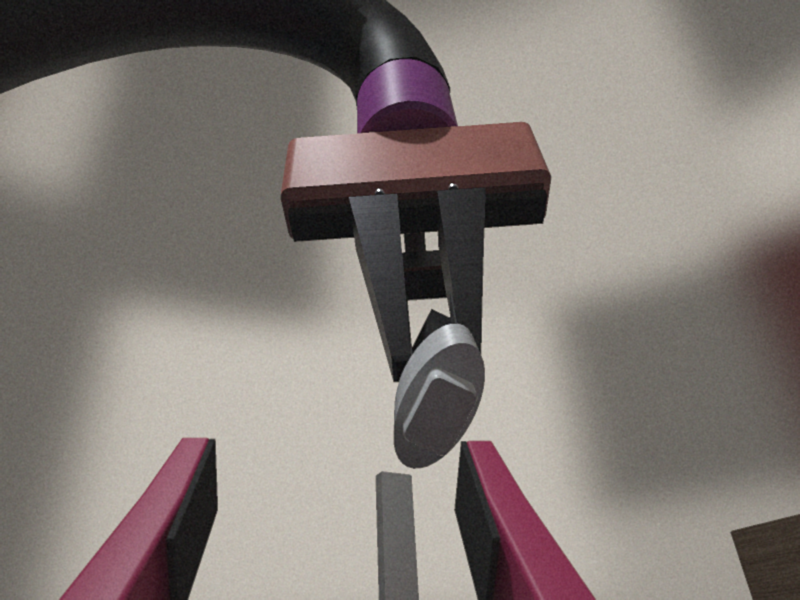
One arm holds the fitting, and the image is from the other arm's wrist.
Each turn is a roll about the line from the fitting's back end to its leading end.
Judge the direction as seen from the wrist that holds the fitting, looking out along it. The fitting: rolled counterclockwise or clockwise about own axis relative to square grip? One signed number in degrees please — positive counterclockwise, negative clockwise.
+29.9
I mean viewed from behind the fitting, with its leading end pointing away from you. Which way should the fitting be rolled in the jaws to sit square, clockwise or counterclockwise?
clockwise
